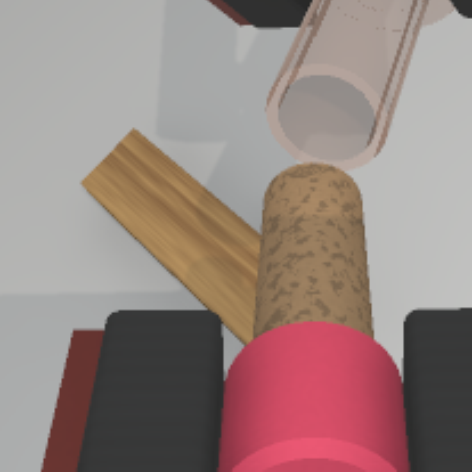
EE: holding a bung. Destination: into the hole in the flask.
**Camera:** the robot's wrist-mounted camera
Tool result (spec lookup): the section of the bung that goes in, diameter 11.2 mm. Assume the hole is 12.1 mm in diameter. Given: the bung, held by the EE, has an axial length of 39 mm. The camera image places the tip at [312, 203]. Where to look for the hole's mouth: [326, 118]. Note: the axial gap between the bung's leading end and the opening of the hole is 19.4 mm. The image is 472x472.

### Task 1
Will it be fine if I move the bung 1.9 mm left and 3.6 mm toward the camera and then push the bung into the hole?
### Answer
Not yet. That move goes the wrong way. Tilt the bung's tail end 13° left and 4° away from the camera, pivoting on its tip. Move the bung 1.9 mm left and 3.6 mm away from the camera. Then slide it straight in.
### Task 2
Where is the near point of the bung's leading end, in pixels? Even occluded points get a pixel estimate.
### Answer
[327, 164]
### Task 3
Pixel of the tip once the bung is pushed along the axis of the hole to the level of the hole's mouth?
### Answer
[350, 101]
